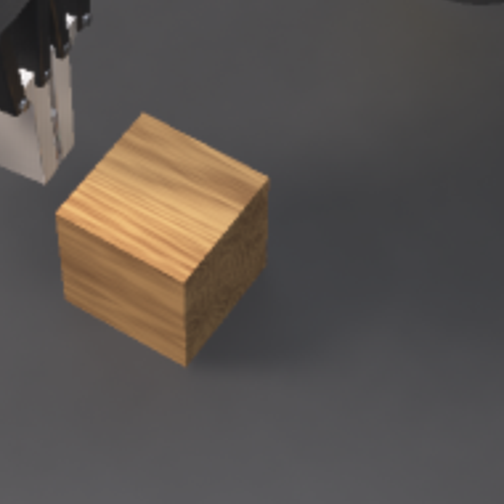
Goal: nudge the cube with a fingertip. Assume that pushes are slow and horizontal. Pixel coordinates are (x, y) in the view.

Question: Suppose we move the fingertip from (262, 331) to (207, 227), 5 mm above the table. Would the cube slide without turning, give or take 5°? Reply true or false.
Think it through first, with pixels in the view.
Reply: In the view, it goes mostly up.
The center of mass is at (164, 240). Projected to the push's height, it's at (165, 274).
The push's line passes right of the center of mass.
Pushing up, right of the center of mass, turns it counterclockwise.
Answer: false
